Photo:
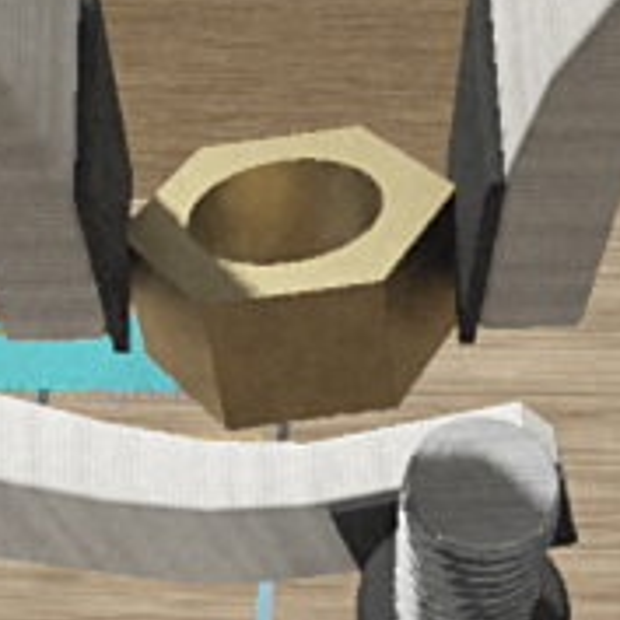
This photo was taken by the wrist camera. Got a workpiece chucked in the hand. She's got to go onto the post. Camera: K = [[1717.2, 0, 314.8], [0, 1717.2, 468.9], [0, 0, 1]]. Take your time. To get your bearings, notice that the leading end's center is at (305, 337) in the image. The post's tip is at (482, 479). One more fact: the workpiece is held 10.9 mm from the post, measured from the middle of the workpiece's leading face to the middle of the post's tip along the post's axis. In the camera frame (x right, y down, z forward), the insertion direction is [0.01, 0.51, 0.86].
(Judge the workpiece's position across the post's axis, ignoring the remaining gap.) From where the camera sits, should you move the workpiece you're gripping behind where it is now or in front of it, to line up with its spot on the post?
In front

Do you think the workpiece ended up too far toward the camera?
No

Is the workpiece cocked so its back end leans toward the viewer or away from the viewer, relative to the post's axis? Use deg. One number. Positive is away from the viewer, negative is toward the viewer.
18.8

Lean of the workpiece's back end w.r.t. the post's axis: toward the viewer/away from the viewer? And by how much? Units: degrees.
18.8° away

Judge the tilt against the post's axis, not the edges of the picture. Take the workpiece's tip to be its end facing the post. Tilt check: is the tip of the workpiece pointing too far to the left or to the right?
right

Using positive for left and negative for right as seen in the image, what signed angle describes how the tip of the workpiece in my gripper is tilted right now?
-8.5°

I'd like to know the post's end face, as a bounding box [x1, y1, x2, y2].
[405, 414, 560, 548]

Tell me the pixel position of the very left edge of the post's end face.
(405, 474)

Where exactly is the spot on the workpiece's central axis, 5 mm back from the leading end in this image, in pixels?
(293, 264)

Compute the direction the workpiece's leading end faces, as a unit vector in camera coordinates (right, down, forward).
[0.13, 0.76, 0.64]

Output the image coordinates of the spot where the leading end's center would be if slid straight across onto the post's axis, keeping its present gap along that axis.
(498, 382)

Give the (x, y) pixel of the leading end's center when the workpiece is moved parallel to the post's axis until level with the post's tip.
(307, 437)
